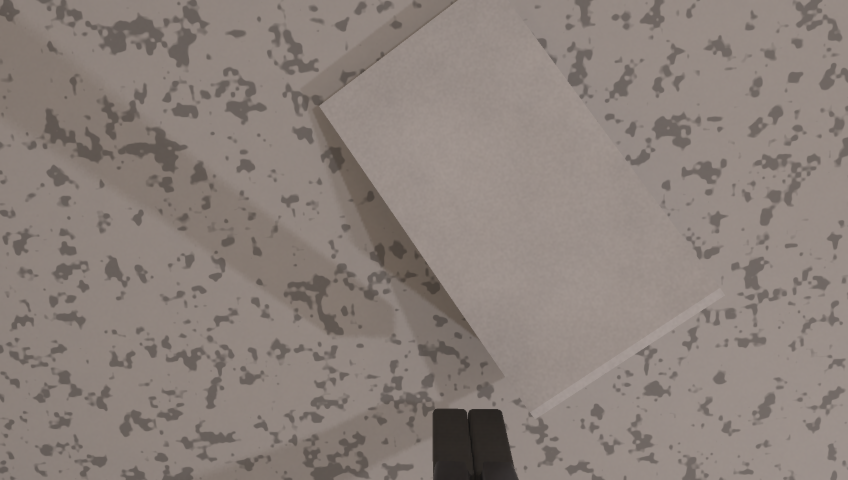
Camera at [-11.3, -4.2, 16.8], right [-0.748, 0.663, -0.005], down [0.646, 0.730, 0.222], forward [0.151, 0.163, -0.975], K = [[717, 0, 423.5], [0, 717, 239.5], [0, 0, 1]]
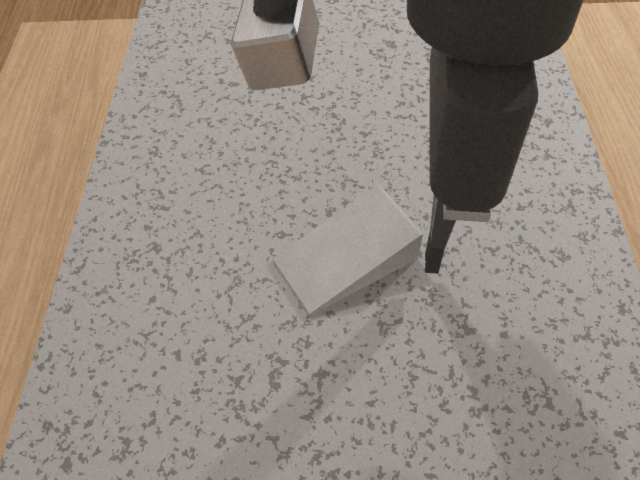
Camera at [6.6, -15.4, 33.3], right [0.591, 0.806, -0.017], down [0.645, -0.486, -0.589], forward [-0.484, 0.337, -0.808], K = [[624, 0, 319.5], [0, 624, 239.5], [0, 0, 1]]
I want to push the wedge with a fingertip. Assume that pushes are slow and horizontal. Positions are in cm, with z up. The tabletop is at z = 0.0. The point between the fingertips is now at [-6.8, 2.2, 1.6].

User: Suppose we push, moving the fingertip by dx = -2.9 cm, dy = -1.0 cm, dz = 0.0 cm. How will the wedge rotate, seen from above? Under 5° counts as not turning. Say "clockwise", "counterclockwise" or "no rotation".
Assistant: counterclockwise

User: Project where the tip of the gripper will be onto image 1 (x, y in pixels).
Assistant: [535, 312]

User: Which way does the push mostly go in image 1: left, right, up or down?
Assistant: up

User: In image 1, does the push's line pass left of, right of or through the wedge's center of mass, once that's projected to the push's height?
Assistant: Right of it

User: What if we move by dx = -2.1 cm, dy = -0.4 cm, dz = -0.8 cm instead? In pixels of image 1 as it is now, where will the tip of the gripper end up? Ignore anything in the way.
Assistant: [521, 341]

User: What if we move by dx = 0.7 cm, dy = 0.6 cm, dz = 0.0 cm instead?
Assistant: [460, 462]
